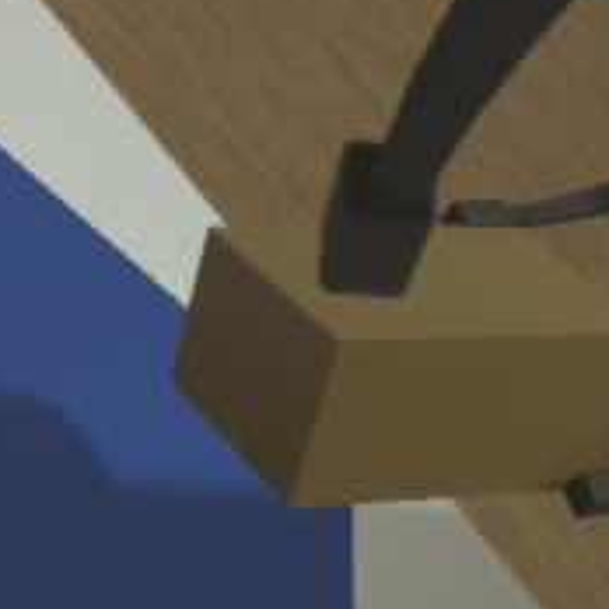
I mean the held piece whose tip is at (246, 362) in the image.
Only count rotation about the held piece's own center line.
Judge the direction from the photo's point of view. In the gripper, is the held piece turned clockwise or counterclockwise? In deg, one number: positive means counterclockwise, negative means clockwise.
29.7
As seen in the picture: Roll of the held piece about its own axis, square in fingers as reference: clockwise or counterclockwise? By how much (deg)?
29.7 degrees counterclockwise
